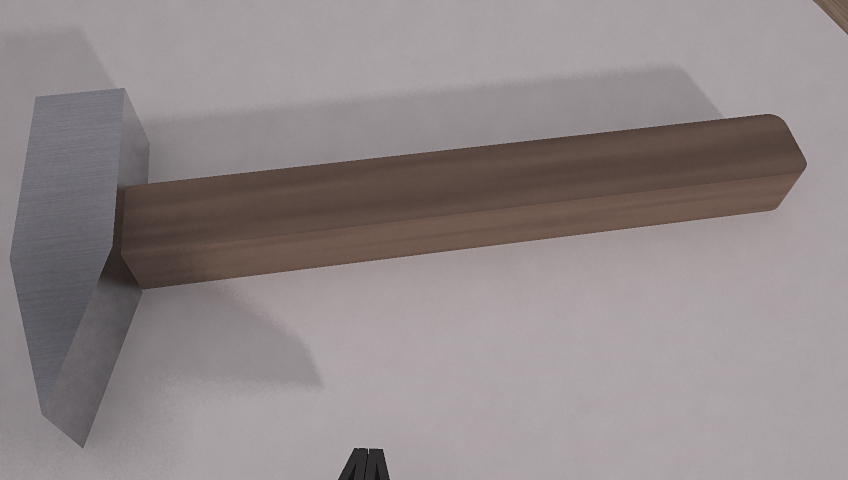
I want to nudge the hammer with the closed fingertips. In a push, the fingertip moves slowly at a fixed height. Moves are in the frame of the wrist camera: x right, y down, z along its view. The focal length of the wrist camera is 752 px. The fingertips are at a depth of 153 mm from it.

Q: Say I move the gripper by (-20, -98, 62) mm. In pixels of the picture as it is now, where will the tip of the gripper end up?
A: (316, 51)

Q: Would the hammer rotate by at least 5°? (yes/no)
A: yes
